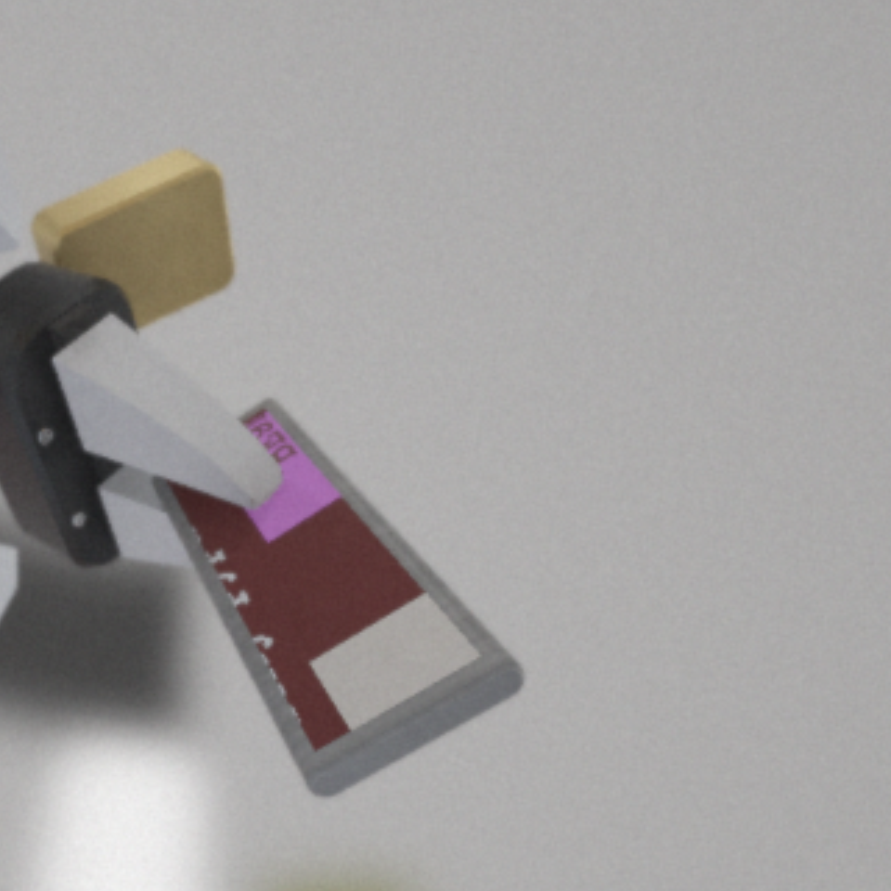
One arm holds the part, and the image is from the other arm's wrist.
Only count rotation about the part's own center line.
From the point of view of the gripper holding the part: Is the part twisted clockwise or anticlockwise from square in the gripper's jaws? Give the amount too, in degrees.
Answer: clockwise, 15.6 degrees
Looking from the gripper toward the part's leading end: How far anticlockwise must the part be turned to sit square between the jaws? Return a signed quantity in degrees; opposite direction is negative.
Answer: 15.6
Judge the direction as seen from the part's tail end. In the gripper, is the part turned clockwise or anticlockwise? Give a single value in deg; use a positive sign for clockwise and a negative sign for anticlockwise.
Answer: 15.6
